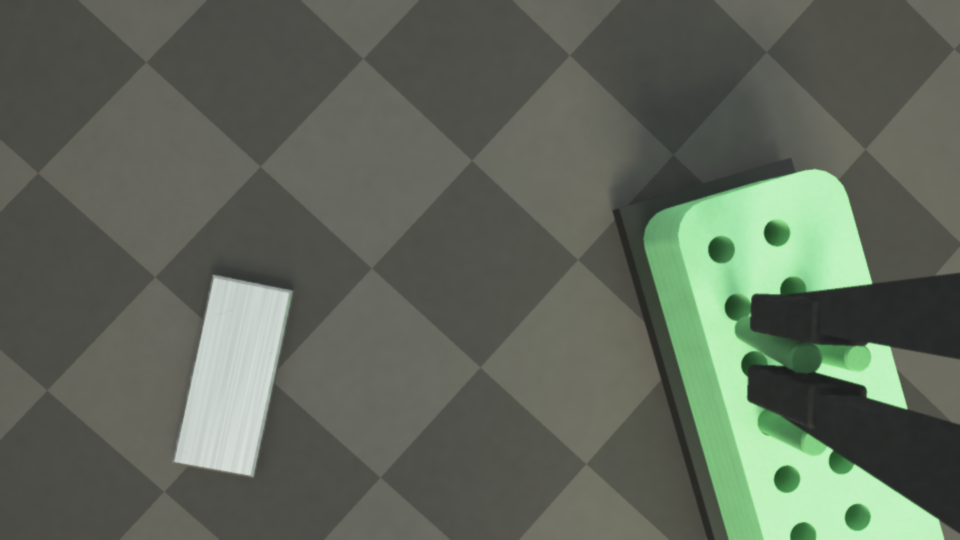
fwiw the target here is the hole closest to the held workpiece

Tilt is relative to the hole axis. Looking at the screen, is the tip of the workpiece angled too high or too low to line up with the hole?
Too high
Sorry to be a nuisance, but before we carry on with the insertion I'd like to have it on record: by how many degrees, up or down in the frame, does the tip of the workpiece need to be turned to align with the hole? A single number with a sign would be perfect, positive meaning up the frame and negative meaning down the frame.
-5°
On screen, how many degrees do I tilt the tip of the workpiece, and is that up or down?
5°, down
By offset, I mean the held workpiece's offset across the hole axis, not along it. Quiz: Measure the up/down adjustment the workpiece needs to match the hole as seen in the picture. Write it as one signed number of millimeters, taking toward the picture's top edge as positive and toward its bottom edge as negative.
+4.1 mm
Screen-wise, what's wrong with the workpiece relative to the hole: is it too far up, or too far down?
It's too far down on the screen.
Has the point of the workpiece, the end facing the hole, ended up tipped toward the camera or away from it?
Away from it
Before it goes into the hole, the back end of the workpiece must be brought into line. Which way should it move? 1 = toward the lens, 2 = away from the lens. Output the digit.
2
